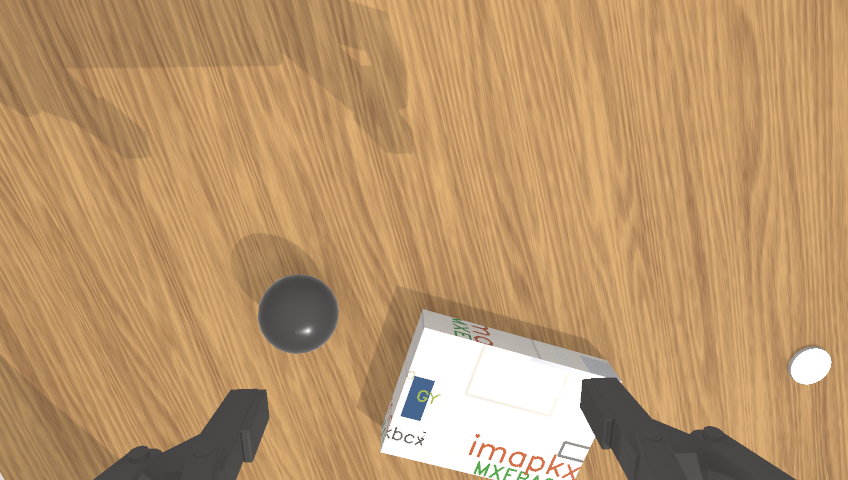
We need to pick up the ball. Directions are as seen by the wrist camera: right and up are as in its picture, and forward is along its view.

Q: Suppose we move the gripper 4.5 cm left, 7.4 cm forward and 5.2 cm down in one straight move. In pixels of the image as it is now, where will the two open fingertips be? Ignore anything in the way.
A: (212, 472) and (428, 465)

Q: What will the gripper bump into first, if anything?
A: Nothing

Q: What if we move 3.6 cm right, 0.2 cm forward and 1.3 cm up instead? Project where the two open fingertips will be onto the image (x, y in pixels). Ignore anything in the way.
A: (392, 358) and (697, 349)

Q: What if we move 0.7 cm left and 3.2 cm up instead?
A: (244, 294) and (557, 286)

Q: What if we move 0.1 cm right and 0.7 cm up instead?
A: (272, 380) and (584, 371)

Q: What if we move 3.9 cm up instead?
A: (268, 270) and (580, 262)

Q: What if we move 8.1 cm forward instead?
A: (320, 348) and (528, 342)

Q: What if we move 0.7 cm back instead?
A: (261, 410) and (587, 399)
